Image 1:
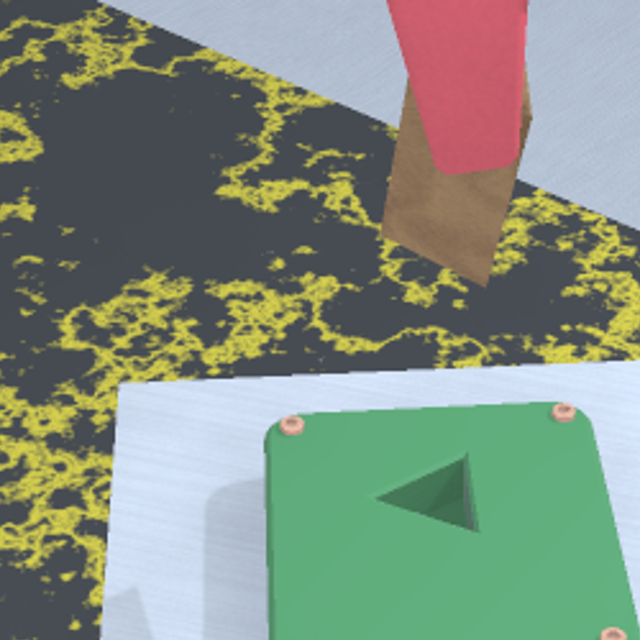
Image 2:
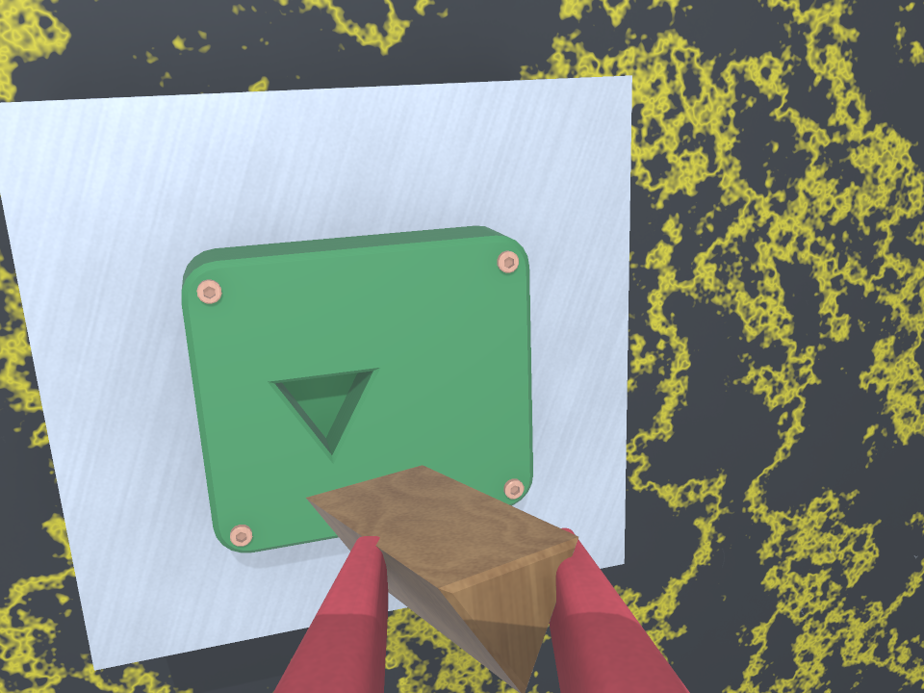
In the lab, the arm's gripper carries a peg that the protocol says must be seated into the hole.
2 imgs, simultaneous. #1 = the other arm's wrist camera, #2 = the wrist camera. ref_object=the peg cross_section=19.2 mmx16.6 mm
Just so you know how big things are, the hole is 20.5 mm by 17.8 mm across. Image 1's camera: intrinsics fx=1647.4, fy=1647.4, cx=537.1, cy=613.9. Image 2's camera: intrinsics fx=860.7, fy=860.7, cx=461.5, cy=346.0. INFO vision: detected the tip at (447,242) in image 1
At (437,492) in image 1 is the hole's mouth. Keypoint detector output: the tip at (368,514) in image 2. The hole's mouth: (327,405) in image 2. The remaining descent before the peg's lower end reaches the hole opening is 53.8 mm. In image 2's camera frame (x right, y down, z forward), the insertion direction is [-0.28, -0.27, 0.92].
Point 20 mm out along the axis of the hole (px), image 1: (437,408)
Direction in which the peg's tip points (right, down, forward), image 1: [-0.20, 0.47, 0.86]
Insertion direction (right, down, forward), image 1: [-0.04, 0.69, 0.72]
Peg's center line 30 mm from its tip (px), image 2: (476,582)
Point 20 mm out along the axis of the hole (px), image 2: (342,440)
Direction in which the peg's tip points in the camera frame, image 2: [-0.53, -0.11, 0.84]
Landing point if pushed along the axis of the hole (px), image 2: (322,397)
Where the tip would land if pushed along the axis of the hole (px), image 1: (446,488)
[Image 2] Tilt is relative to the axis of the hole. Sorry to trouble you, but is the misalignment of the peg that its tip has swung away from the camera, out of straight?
Yes
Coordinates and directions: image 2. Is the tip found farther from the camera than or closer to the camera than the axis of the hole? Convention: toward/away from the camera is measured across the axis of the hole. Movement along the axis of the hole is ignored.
Closer
